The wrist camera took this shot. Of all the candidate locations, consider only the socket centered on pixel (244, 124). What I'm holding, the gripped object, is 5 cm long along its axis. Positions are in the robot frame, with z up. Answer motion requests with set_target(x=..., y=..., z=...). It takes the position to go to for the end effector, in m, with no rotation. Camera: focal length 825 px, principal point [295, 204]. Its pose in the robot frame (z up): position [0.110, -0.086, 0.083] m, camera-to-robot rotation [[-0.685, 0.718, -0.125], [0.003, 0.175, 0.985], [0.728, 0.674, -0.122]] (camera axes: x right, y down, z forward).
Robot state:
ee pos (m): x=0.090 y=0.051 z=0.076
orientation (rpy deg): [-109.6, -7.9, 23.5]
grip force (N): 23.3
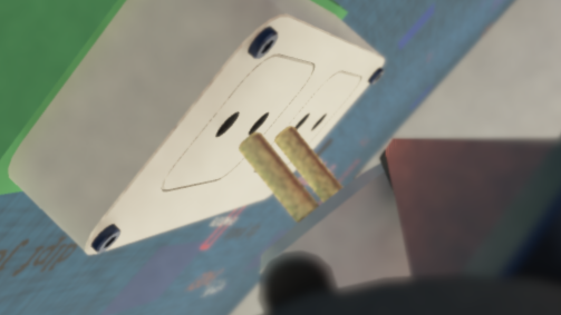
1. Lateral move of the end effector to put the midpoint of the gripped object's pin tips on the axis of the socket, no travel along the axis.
set_target(x=0.087, y=0.074, z=0.076)
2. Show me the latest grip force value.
23.3 N
